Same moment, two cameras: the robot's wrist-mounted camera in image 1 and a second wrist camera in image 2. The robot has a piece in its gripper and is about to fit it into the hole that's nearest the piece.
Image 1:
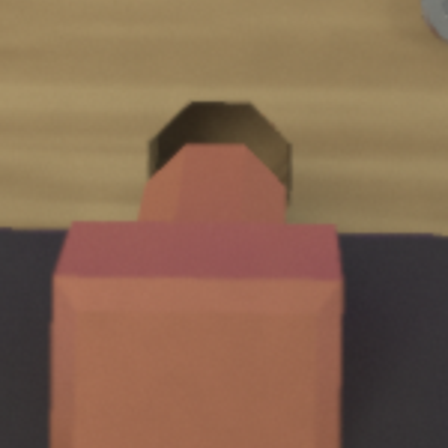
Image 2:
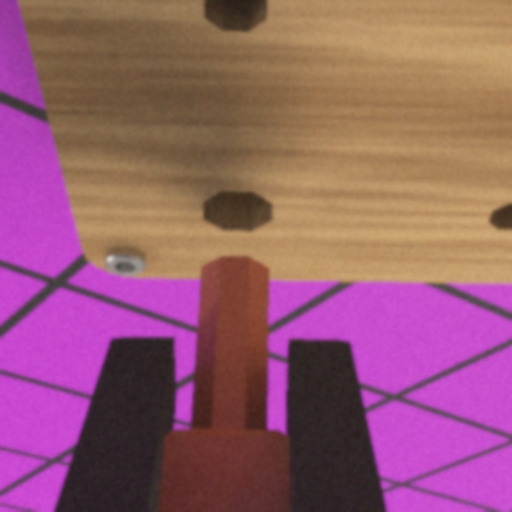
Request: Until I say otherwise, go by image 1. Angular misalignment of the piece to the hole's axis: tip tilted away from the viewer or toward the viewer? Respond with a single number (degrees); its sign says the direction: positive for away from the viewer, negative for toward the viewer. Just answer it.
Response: 0
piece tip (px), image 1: (214, 212)
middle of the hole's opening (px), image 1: (218, 173)
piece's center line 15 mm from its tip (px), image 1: (205, 308)
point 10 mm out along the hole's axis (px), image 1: (214, 225)
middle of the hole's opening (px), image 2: (237, 212)
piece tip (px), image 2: (235, 272)
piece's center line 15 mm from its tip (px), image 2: (230, 402)
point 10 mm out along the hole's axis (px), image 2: (234, 287)
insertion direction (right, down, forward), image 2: [0.00, -0.74, 0.67]
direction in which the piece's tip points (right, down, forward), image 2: [0.00, -0.74, 0.67]
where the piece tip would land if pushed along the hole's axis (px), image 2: (237, 212)
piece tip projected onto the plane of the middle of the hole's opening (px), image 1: (218, 171)
